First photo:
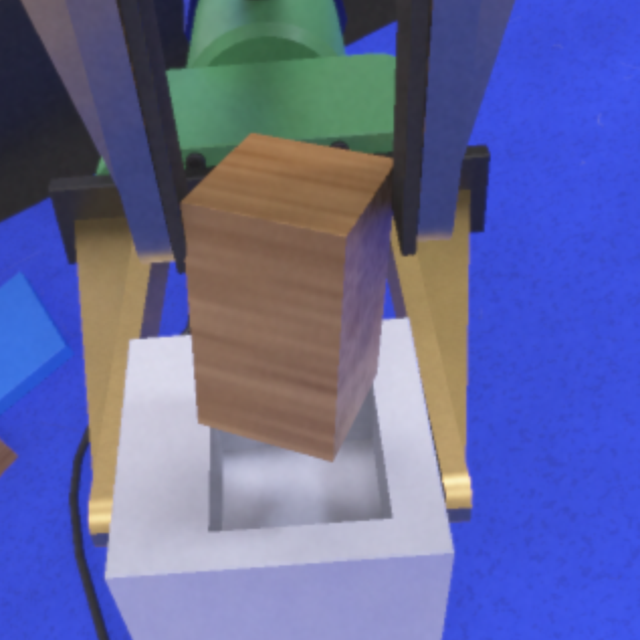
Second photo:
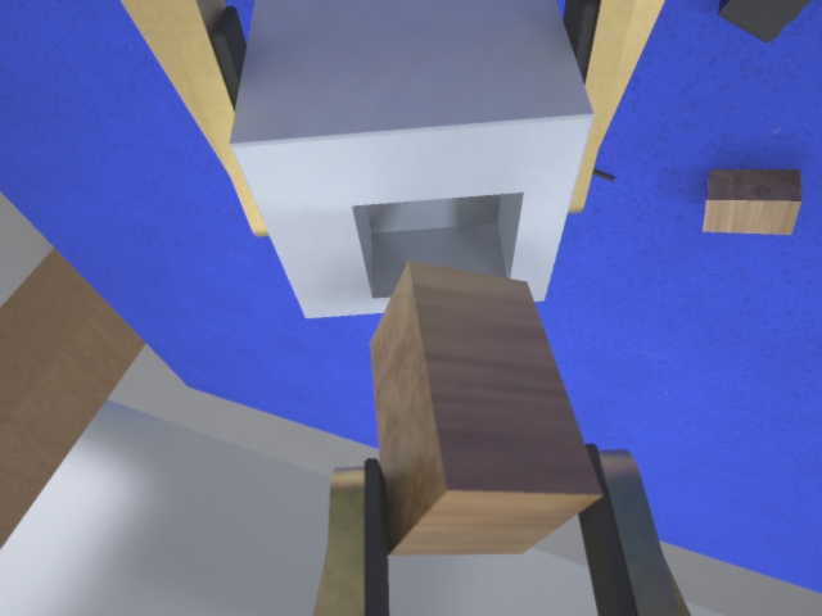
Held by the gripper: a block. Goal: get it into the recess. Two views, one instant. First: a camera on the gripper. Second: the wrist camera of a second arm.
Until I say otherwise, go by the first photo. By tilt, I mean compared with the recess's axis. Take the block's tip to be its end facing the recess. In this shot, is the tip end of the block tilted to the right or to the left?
It's tilted to the left.
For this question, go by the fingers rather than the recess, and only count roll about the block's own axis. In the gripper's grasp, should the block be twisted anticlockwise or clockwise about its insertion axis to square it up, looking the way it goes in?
Anticlockwise
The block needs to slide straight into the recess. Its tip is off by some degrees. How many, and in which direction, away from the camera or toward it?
9 degrees, toward the camera.
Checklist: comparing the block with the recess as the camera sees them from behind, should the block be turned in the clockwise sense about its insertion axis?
No
